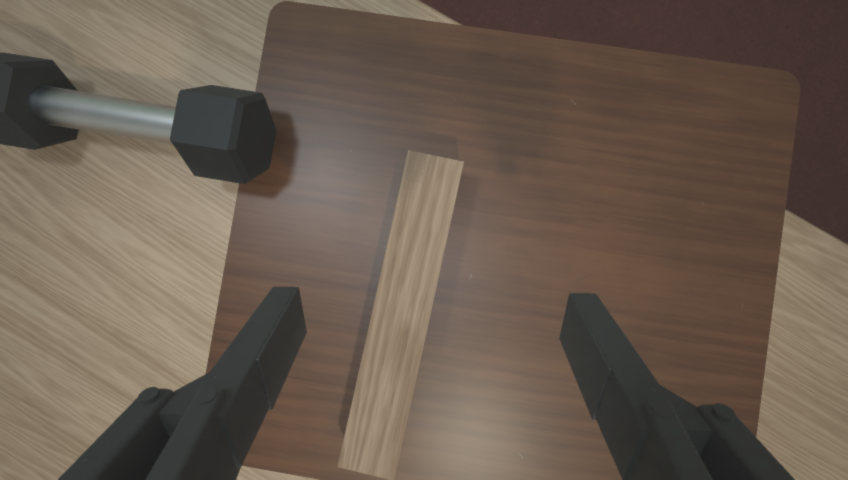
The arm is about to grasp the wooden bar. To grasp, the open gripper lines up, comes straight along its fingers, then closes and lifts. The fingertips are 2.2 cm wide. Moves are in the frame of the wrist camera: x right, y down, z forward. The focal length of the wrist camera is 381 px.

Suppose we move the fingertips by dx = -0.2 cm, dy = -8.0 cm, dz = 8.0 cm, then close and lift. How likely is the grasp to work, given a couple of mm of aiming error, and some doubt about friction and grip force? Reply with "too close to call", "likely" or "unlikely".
unlikely
